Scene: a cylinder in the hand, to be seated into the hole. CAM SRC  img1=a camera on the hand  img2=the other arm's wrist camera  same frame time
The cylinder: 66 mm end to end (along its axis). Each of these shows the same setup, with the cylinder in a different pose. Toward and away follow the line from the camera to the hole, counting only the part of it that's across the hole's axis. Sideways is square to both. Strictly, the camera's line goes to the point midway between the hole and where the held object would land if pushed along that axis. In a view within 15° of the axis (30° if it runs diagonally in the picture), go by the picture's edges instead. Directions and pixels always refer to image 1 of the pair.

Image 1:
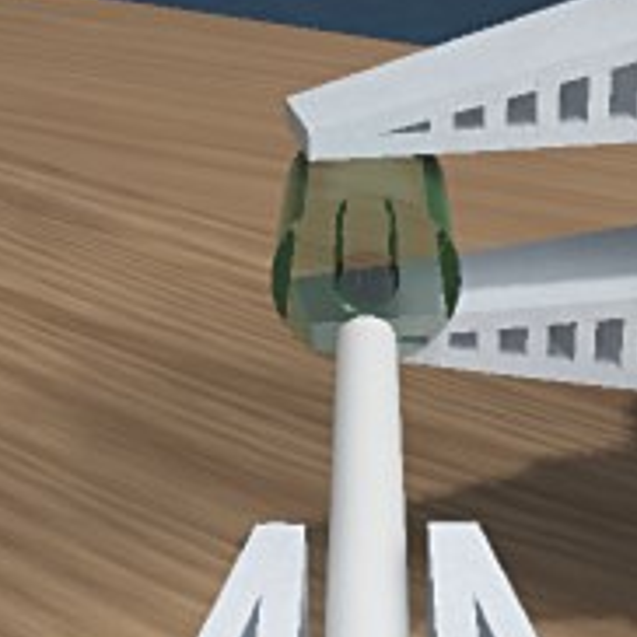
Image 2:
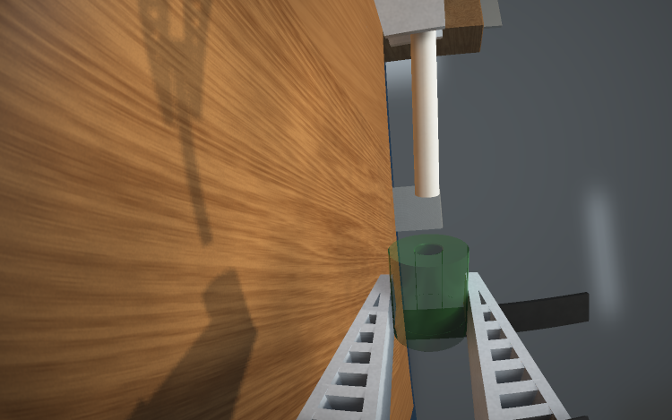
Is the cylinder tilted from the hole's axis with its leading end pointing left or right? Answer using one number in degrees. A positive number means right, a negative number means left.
0.0
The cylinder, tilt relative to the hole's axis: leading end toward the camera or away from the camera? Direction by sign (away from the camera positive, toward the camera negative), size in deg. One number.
0.0

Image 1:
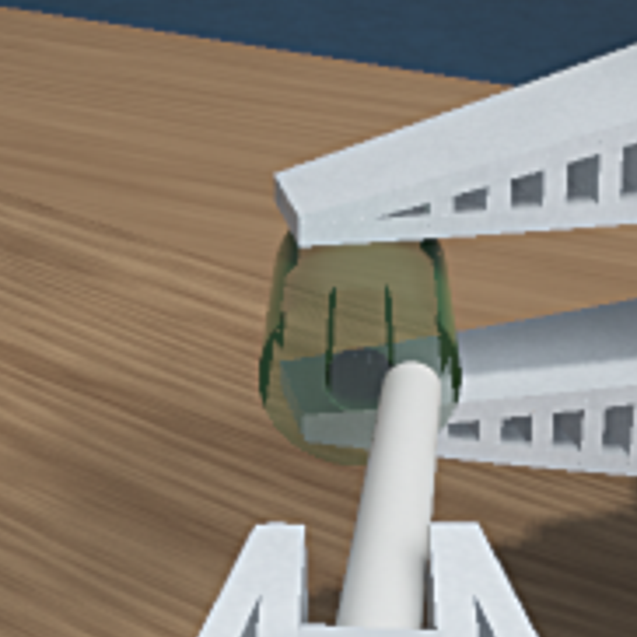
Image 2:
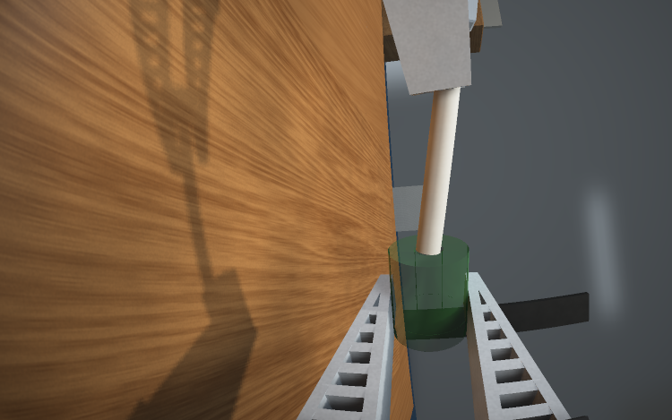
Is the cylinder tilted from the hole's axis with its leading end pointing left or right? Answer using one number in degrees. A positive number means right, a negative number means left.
4.4
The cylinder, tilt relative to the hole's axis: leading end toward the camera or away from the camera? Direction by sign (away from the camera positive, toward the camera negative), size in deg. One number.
8.0

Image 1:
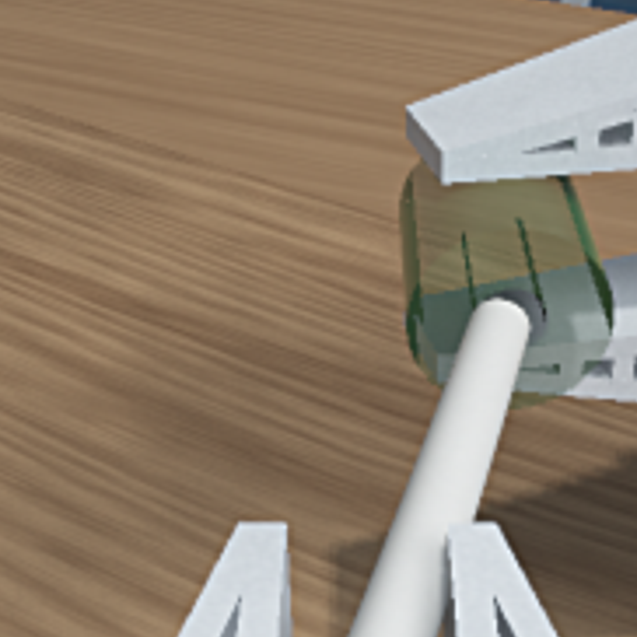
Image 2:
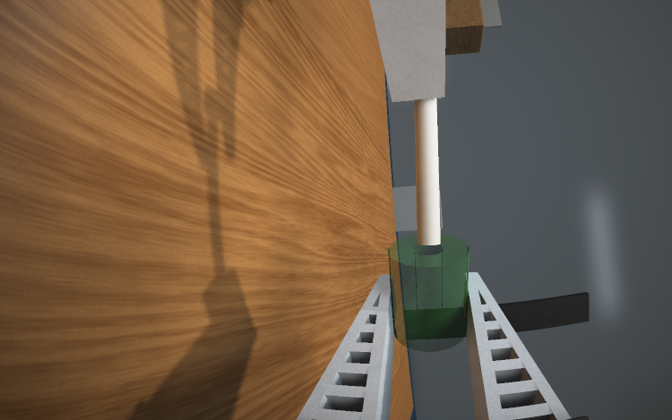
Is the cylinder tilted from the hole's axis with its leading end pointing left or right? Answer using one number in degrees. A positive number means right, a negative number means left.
14.4
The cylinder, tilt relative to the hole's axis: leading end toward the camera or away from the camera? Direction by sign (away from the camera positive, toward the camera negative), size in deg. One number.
3.1

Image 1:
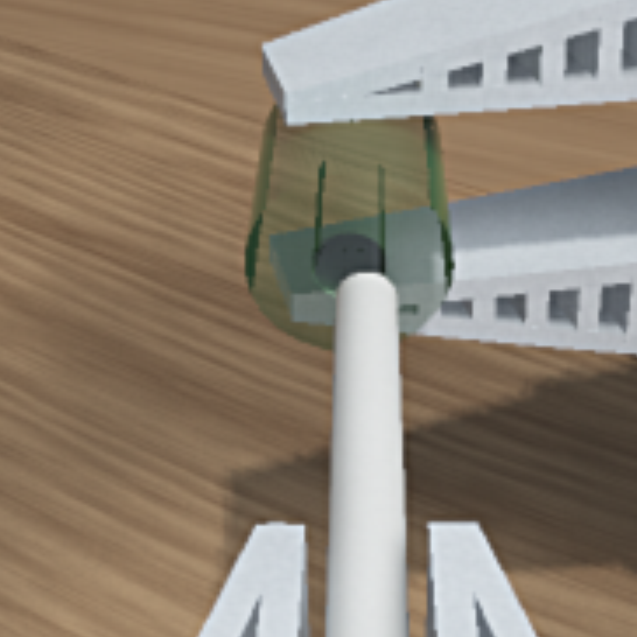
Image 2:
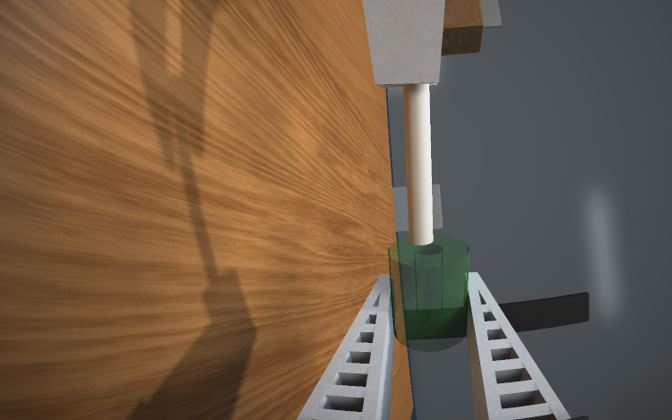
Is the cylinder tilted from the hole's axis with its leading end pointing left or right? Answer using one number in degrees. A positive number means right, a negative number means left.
0.0
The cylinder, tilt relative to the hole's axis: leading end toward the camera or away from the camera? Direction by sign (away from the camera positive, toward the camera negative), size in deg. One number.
-0.2

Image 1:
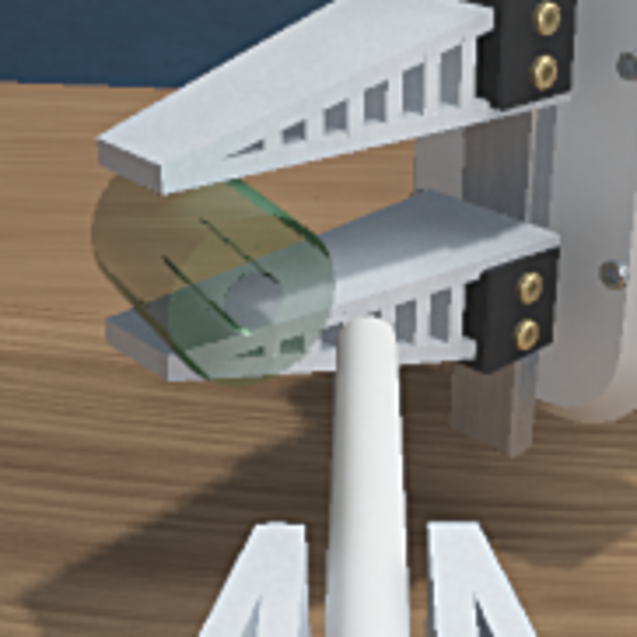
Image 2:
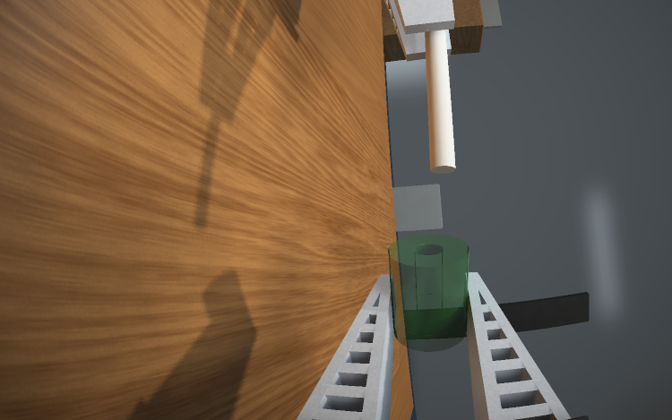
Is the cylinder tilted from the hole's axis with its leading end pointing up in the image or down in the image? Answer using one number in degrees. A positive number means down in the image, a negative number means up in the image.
-21.2
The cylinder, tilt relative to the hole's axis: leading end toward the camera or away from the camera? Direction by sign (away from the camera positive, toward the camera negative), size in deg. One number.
21.1

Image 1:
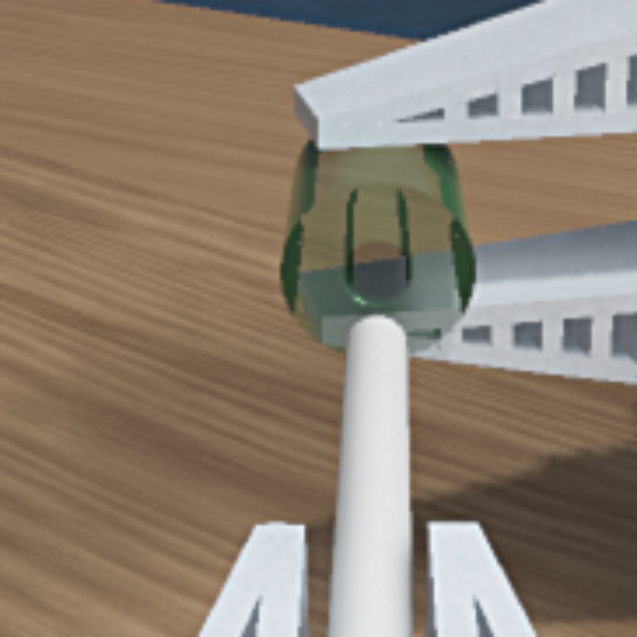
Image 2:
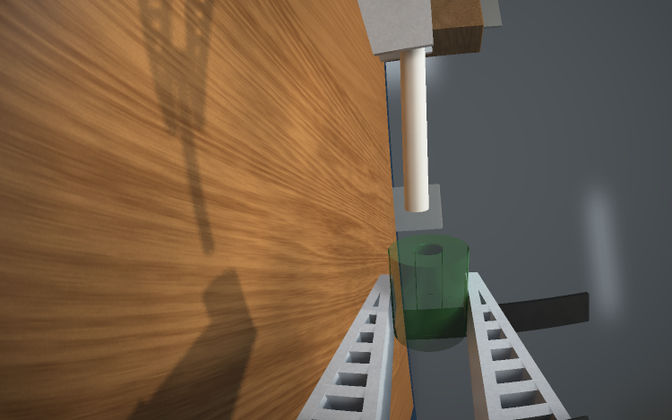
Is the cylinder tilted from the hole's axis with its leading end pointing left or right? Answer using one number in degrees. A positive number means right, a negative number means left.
1.1
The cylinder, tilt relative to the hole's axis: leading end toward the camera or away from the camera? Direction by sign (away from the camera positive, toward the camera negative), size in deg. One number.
0.0
